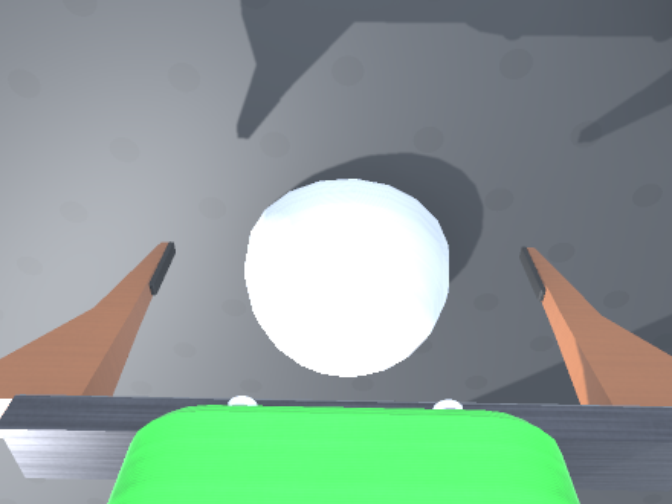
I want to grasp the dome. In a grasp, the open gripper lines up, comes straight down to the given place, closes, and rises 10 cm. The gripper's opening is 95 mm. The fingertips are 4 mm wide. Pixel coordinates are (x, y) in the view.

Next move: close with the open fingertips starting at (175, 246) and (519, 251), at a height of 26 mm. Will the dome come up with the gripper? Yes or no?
No
